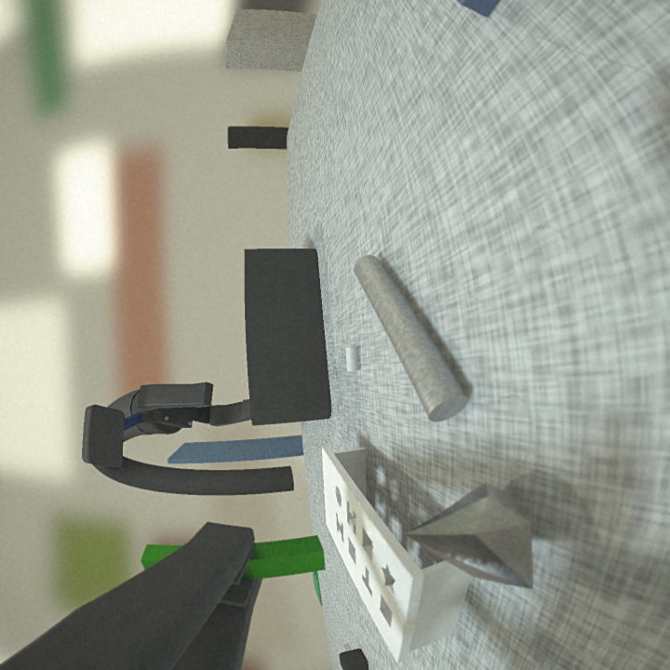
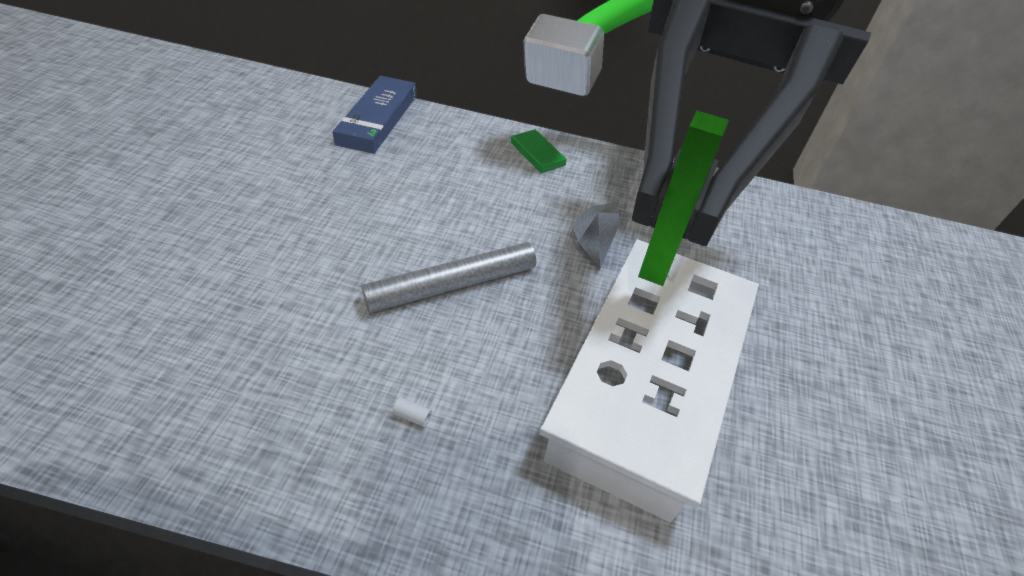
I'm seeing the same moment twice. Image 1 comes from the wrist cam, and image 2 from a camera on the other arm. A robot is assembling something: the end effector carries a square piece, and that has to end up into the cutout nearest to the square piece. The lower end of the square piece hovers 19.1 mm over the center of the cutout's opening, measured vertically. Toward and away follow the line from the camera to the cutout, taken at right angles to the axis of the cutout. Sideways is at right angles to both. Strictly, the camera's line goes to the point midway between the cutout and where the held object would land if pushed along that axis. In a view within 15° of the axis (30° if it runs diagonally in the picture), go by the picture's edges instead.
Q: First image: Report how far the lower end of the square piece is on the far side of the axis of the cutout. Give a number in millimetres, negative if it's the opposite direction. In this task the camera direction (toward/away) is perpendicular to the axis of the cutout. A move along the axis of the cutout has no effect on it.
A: 1
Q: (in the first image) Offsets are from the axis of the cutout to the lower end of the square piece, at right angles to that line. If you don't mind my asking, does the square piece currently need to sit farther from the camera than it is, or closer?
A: closer
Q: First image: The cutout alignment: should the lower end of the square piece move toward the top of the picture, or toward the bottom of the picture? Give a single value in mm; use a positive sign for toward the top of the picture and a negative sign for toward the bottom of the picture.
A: -1
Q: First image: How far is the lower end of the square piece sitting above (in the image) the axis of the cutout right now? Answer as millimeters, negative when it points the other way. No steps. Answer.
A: 1
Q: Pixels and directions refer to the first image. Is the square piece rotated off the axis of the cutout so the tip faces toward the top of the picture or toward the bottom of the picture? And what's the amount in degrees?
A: 0 deg
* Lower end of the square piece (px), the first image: (321, 552)
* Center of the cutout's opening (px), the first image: (367, 545)
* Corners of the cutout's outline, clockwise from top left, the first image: (362, 526), (373, 542), (372, 563), (362, 546)
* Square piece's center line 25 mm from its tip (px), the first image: (259, 560)
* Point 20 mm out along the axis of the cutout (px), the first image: (320, 554)
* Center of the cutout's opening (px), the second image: (644, 300)
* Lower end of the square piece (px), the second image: (653, 273)
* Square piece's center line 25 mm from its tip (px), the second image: (670, 229)
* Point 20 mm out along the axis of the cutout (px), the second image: (655, 269)
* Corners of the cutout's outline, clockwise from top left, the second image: (635, 287), (660, 296), (653, 314), (627, 304)
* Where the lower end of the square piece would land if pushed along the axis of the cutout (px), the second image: (643, 302)
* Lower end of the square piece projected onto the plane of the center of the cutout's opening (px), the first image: (366, 542)
